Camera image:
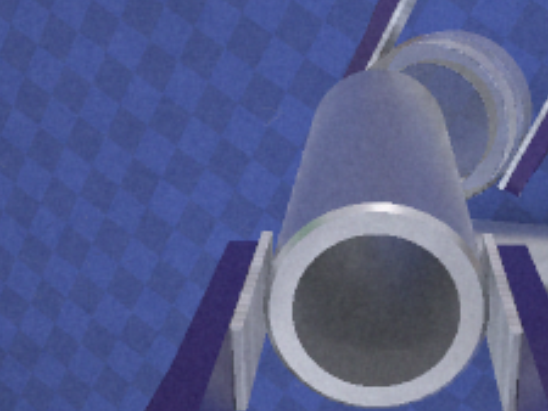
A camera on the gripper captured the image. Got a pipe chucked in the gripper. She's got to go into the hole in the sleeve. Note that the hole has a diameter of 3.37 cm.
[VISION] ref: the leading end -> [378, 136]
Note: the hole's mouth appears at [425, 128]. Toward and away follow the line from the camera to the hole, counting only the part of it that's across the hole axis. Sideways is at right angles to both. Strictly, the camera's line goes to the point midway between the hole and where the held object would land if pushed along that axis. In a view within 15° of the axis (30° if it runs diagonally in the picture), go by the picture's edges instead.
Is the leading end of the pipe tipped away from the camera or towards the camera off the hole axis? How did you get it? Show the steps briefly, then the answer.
Leading end at [378, 136]
50 mm back along its center line: [377, 198]
If it were straight, that would be at [307, 175]
The difference has a component of 45.5 px towards the camera
At about 4.64 px/mm, that's 45.5 / 4.64 = 9.8 mm
Its rear end leans asin(9.8 / 50) = 11° that way, so its leading end points away from the camera
Answer: Away
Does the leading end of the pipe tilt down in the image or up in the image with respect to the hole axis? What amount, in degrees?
Up, 13 deg
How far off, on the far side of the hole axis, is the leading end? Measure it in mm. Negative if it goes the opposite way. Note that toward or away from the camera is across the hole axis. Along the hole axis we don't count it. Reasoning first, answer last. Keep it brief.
Leading end at [378, 136], hole at [425, 128]
Gap along the axis ≈ 16.5 mm
Pushed straight in, it lands at [396, 127]
Its miss has a component of 24.3 px away from the camera
Scale that way ≈ 3.67 px/mm
Offset = 24.3 / 3.67 = 6.6 mm
Answer: 6.6
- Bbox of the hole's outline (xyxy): [363, 63, 488, 191]
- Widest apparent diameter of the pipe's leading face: 135 px
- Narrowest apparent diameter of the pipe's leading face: 131 px
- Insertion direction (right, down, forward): [0.30, -0.29, 0.91]
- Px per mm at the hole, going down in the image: 3.8
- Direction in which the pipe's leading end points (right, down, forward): [0.02, -0.38, 0.92]
